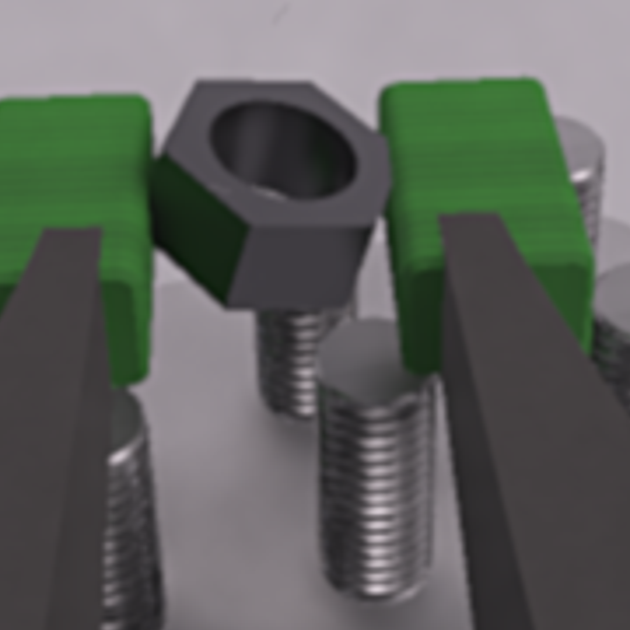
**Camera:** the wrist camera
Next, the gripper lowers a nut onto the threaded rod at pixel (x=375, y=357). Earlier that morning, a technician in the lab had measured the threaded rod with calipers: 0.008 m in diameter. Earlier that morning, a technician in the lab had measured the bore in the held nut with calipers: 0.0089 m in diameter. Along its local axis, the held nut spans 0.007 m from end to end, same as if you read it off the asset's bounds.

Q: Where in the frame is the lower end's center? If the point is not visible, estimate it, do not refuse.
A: (255, 236)

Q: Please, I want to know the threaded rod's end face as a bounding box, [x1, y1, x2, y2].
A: [314, 315, 437, 403]

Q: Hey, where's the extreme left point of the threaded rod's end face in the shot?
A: (314, 358)

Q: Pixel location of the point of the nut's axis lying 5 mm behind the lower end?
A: (276, 172)

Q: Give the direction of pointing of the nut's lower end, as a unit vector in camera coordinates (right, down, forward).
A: [-0.21, 0.80, 0.55]

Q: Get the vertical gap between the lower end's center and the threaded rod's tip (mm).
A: 10.1

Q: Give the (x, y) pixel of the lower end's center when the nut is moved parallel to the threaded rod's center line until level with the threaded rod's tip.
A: (261, 357)

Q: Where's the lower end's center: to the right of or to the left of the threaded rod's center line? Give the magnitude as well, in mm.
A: 7.1 mm left

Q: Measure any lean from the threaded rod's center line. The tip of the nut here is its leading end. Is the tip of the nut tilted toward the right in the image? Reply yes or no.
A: no

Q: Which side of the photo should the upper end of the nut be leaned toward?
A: The left.
